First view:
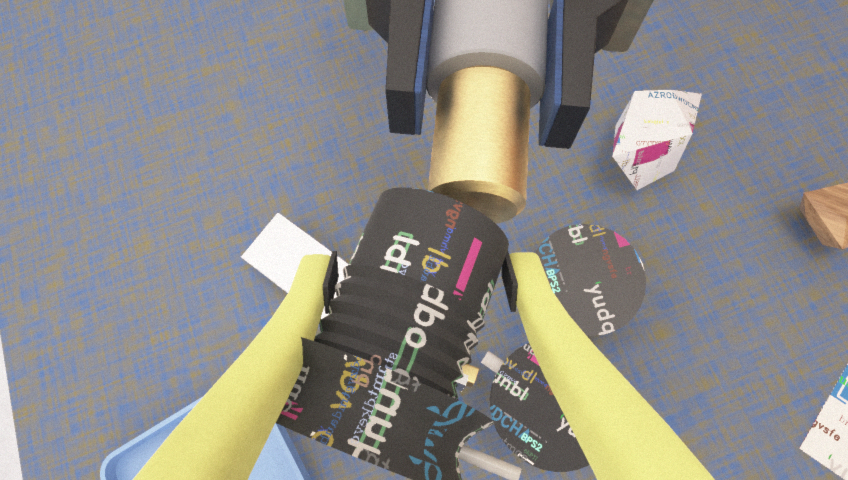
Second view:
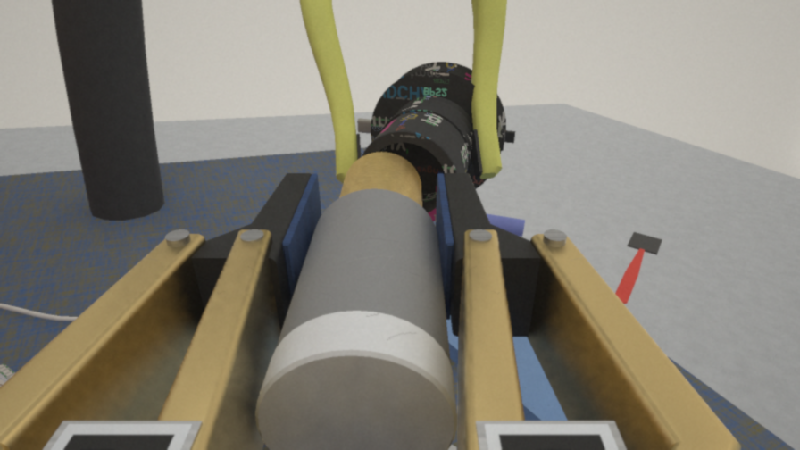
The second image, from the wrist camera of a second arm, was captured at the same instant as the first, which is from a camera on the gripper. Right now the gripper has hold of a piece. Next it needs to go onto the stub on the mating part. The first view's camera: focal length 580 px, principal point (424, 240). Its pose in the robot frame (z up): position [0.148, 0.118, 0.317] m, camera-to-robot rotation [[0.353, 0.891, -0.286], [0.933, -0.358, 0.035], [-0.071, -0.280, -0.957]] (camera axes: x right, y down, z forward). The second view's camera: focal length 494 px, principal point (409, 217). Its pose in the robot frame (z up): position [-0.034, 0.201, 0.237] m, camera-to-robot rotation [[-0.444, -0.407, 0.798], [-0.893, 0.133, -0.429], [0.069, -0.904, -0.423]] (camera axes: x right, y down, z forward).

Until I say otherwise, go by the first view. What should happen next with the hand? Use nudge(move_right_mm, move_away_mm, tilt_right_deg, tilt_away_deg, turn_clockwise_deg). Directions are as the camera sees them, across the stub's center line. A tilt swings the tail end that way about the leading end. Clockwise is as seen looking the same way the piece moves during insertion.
nudge(7.9, -0.1, 15, 1, 0)
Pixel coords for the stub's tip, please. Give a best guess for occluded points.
(475, 209)
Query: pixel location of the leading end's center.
(442, 223)
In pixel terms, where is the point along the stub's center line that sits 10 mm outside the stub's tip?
(472, 246)
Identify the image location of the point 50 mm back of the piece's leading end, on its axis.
(365, 417)
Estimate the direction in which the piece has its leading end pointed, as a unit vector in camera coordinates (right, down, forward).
[0.36, -0.87, 0.32]
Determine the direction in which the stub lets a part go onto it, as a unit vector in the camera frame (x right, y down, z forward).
[0.10, -0.94, 0.34]
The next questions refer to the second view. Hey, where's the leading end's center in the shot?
(407, 180)
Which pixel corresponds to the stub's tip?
(382, 185)
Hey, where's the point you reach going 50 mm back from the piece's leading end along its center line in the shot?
(438, 132)
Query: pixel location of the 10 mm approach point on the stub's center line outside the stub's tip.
(384, 173)
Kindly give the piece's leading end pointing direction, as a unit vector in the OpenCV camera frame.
[-0.26, 0.47, -0.84]
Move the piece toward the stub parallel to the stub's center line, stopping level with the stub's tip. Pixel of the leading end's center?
(406, 186)
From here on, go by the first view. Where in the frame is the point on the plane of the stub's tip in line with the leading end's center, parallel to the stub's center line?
(444, 206)
